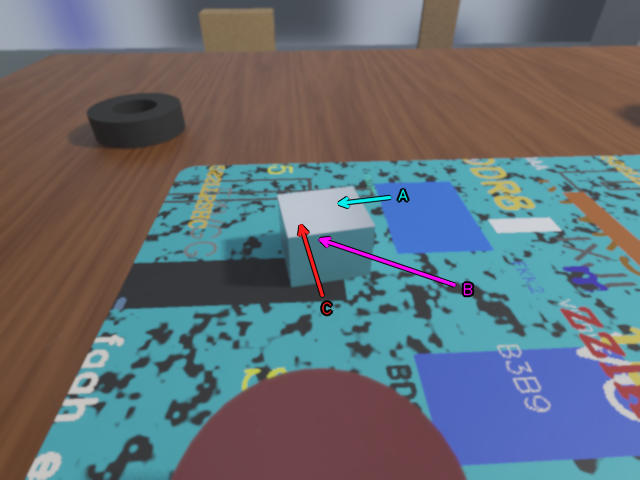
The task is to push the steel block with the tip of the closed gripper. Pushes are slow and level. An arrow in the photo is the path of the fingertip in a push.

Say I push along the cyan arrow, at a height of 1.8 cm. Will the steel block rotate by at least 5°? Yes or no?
Yes
